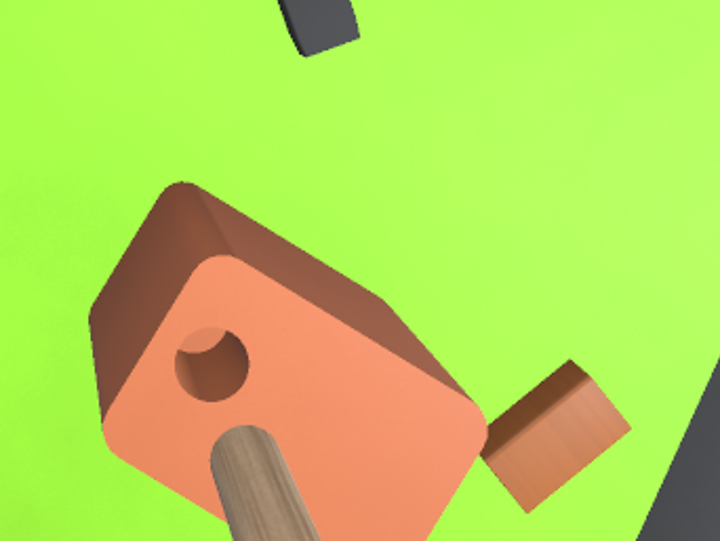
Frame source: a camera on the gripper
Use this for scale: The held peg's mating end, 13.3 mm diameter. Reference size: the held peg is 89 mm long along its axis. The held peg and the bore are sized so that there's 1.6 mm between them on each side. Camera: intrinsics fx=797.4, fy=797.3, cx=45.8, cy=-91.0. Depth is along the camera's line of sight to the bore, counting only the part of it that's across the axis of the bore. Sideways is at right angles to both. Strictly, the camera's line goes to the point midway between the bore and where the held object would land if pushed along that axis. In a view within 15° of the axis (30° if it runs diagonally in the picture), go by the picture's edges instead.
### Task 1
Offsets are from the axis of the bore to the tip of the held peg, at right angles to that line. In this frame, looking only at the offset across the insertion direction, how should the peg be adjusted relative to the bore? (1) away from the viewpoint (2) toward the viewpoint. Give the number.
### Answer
2
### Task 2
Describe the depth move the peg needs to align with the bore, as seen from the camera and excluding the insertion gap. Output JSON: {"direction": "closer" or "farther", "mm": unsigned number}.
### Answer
{"direction": "closer", "mm": 1.2}
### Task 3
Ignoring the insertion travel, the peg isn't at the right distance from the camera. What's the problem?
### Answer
It's too far from the camera.
